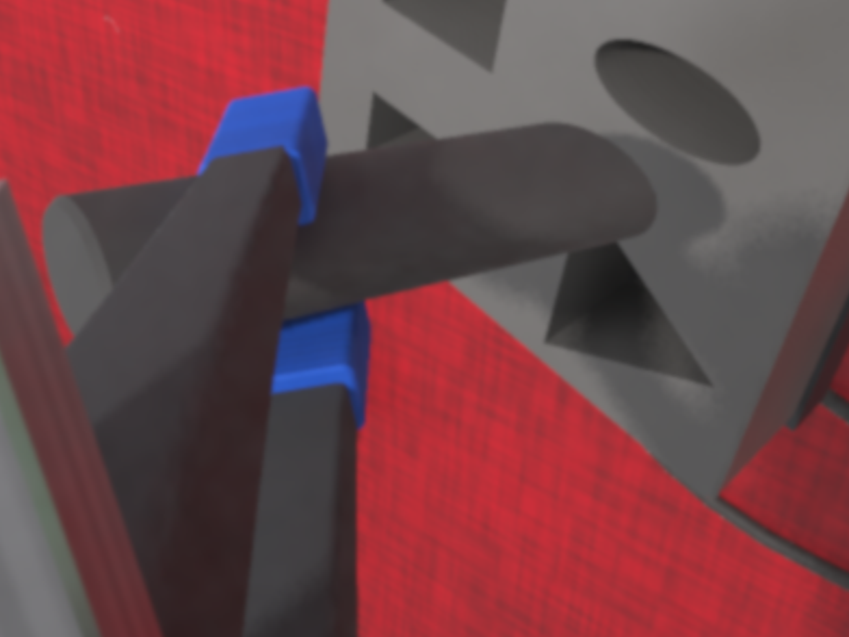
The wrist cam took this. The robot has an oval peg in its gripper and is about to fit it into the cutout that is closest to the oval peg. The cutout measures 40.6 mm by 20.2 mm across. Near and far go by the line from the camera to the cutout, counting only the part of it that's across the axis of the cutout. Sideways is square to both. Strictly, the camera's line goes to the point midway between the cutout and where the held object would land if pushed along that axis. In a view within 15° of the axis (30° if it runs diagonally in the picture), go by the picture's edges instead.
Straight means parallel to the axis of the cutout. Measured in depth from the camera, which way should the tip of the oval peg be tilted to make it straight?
Away from the camera
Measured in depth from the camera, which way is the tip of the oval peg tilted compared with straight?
Toward the camera
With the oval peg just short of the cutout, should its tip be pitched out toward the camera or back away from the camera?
Back away from the camera
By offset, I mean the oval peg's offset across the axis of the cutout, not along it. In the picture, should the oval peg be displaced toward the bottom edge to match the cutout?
No
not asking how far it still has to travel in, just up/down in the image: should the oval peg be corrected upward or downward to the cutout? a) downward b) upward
b
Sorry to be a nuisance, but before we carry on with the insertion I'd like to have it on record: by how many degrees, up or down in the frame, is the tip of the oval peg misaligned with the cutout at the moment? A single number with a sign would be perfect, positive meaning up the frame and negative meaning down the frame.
-15°
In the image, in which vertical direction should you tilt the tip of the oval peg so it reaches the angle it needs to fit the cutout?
Up
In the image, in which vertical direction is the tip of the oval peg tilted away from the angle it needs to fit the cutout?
Down
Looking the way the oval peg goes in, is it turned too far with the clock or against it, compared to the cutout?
Against it
